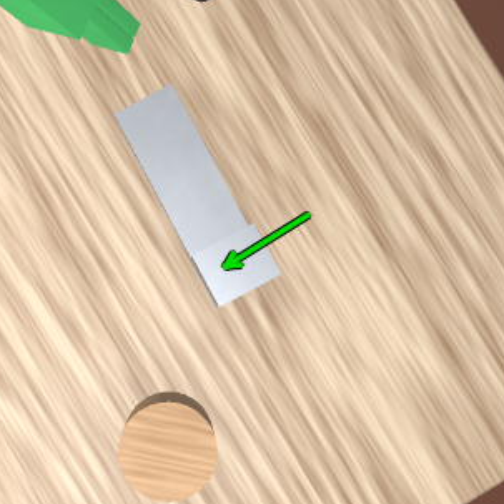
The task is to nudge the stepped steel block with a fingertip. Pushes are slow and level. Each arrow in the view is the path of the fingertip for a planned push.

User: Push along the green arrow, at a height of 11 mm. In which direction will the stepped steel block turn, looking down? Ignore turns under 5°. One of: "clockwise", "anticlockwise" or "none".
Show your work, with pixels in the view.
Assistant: The push goes from (307, 215) to (225, 266).
In the view, it goes mostly left.
The center of mass is at (207, 219).
The push's line passes below the center of mass.
Pushing left, below the center of mass, turns it clockwise.
Answer: clockwise
